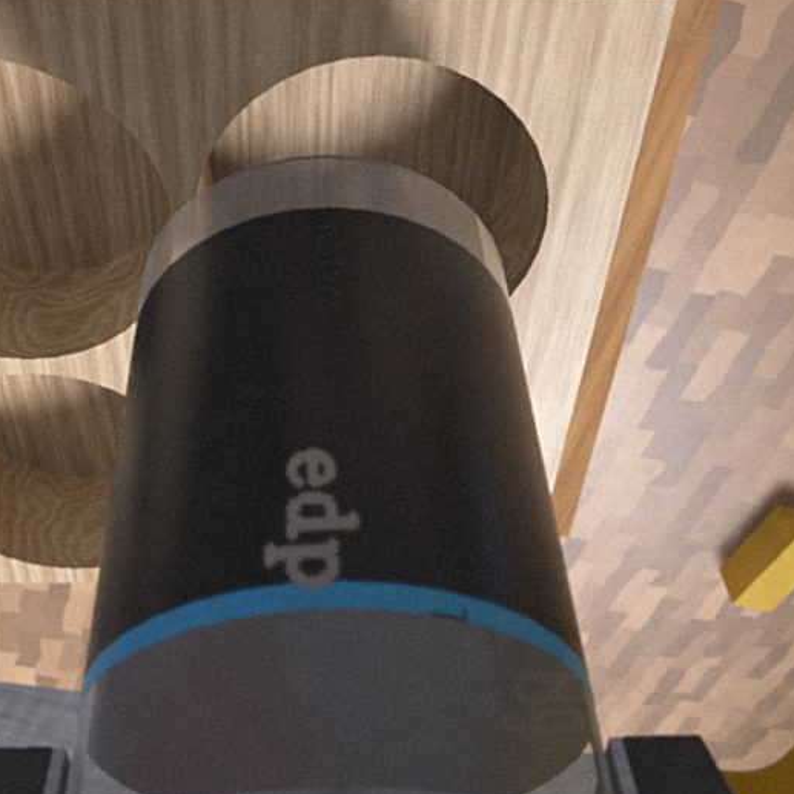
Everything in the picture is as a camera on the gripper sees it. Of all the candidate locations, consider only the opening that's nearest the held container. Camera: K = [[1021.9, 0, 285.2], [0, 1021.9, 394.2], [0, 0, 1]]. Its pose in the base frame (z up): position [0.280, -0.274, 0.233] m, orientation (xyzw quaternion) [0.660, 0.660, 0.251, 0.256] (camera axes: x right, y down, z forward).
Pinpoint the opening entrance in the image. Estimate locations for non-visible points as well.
[370, 225]
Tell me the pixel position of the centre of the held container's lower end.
[322, 298]
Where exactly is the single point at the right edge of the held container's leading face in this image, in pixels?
[489, 287]
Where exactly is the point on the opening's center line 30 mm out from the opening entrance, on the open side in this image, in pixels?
[380, 328]
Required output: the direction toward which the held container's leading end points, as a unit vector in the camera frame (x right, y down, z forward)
[0.01, -0.74, 0.67]
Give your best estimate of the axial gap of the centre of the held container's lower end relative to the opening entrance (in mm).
19.6 mm
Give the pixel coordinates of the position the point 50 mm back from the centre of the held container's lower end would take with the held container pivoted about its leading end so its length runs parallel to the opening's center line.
[329, 526]
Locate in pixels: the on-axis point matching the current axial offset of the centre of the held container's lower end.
[376, 290]
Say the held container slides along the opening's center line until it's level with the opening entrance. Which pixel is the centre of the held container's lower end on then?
[320, 233]
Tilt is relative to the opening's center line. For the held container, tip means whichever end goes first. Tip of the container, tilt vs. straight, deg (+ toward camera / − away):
6°
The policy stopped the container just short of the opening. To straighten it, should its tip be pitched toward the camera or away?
Its tip should be pitched away from the camera.
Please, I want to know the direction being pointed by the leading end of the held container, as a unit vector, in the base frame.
[-0.10, 0.00, -1.00]
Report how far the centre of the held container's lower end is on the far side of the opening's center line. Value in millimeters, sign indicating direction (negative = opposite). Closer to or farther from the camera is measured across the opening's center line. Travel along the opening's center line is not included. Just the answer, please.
0.9
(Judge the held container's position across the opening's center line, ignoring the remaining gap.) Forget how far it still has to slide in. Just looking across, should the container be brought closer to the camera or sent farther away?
closer
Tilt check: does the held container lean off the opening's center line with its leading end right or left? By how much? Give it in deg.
0 deg
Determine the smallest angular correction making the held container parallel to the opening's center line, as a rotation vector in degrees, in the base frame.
[0, -6, 0]
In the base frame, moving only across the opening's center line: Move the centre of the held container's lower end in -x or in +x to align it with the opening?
-x
